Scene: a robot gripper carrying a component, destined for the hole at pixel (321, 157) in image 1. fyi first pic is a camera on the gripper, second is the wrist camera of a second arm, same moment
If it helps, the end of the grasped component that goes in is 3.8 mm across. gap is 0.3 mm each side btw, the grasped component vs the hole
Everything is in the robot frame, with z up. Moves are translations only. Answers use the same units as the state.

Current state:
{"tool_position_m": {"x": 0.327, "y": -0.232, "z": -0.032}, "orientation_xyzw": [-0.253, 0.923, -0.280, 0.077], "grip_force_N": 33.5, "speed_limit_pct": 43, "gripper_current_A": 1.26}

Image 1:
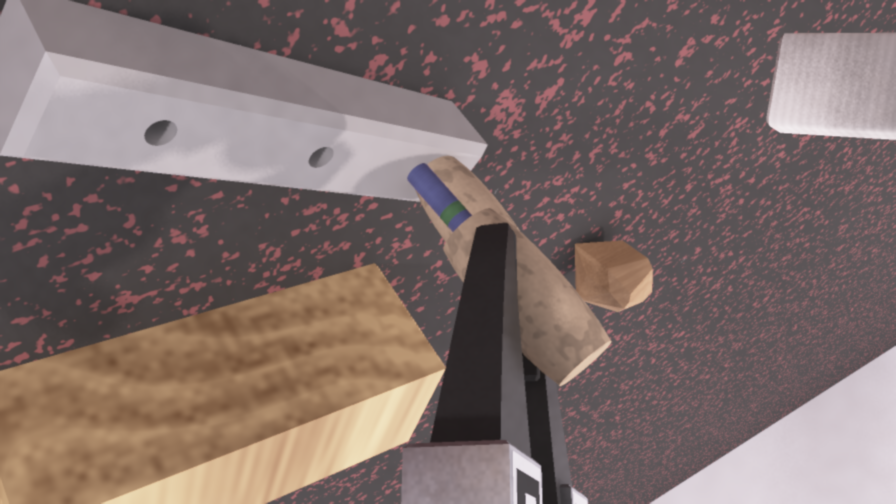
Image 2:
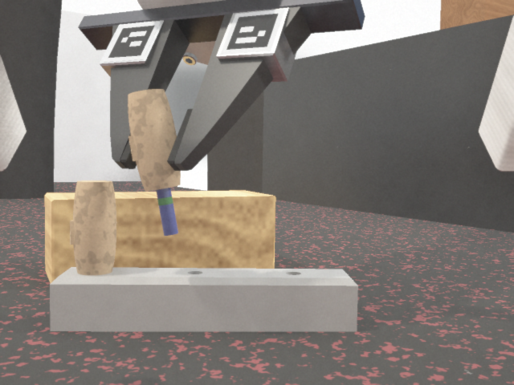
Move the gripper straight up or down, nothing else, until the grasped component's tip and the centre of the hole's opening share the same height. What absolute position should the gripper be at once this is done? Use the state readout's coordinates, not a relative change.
{"x": 0.327, "y": -0.232, "z": -0.044}
